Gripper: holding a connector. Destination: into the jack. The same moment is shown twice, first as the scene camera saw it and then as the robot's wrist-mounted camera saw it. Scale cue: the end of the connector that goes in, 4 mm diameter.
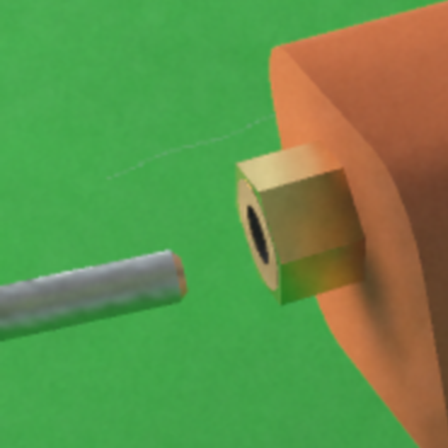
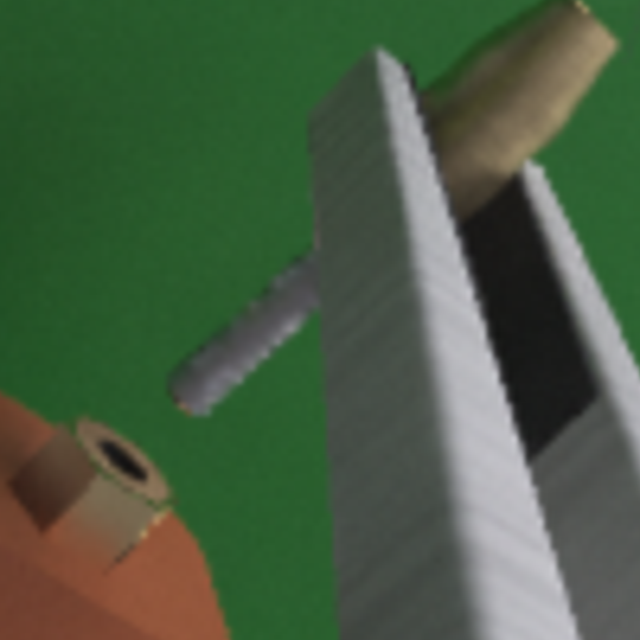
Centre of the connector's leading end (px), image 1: [183, 274]
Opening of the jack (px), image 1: [258, 234]
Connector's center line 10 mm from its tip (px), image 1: [44, 304]
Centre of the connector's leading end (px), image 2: [179, 399]
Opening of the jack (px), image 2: [122, 461]
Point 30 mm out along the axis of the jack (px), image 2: [391, 157]
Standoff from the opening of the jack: 5.8 mm
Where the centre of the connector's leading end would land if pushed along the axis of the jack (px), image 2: [128, 454]
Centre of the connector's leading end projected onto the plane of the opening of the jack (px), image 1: [259, 252]
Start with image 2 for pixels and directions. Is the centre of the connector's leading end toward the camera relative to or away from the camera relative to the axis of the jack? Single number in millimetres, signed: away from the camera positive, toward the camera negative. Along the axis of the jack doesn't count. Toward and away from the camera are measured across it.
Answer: +2.1
